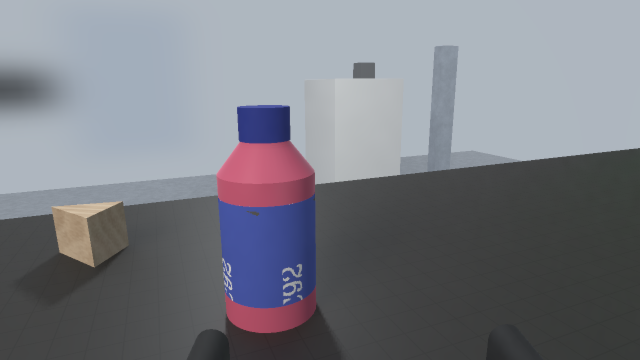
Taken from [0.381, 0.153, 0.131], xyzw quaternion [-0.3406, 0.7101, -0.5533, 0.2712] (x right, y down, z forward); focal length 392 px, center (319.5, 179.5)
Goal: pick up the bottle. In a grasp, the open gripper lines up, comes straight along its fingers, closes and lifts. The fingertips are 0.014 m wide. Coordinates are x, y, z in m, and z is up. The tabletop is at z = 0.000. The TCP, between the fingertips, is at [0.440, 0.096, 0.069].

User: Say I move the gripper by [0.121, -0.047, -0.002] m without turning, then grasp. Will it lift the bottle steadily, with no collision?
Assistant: Yes.

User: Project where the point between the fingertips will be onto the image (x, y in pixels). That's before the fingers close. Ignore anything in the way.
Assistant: [266, 202]

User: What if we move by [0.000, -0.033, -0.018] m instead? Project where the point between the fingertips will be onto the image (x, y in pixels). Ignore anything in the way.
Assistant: [437, 355]
